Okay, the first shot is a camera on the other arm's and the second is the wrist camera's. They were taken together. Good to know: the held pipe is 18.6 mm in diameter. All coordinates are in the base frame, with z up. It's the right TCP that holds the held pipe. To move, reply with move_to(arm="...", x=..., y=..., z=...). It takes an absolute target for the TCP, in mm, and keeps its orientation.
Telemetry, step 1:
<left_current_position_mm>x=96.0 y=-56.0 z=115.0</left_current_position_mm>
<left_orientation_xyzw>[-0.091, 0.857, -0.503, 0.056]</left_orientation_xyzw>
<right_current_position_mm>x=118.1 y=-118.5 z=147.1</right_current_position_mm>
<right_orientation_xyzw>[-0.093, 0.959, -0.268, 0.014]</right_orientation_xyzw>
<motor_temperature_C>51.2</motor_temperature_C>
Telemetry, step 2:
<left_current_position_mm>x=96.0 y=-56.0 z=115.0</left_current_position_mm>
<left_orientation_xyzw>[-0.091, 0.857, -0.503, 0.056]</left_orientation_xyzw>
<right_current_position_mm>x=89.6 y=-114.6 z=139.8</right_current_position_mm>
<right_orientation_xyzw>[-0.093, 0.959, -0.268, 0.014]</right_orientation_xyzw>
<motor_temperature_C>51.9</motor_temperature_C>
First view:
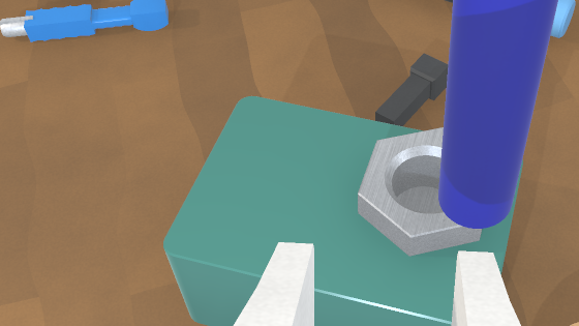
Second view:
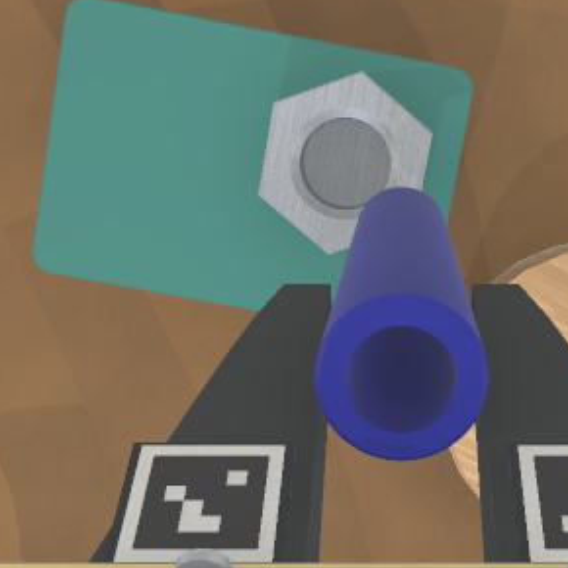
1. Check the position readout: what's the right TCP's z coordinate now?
139.8 mm
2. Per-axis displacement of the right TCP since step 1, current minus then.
x=-28.5 y=3.9 z=-7.3
